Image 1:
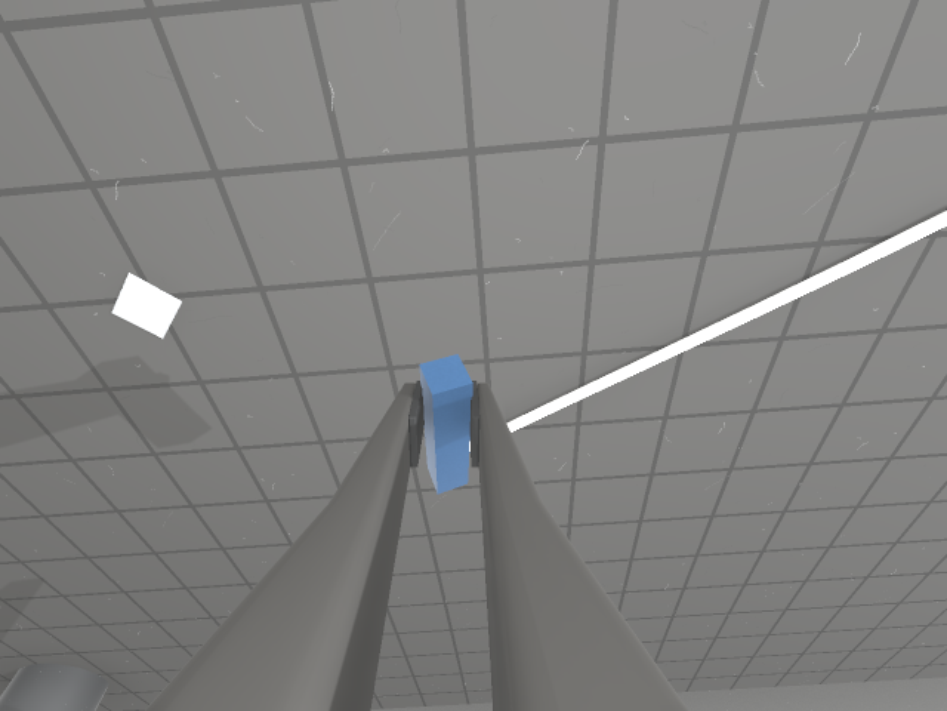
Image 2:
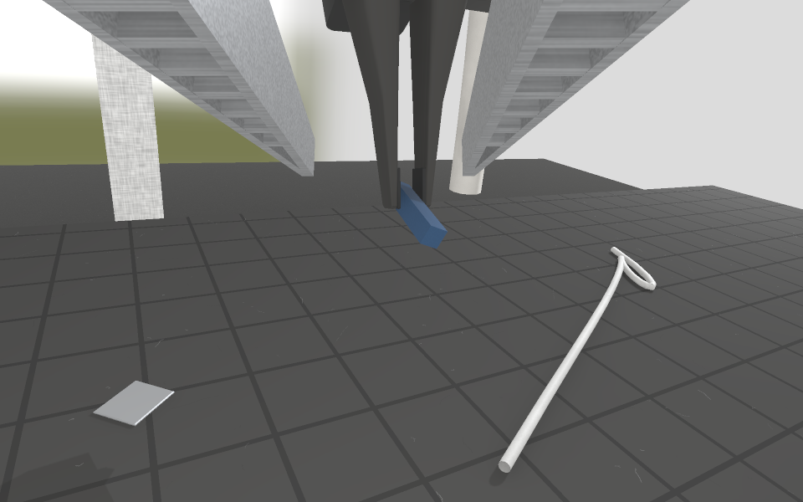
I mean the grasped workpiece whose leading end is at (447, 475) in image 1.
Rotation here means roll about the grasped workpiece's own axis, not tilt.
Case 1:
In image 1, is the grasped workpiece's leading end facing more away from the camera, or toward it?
away

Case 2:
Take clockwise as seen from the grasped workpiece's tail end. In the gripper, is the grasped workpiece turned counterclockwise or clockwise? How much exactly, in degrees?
counterclockwise, 21°
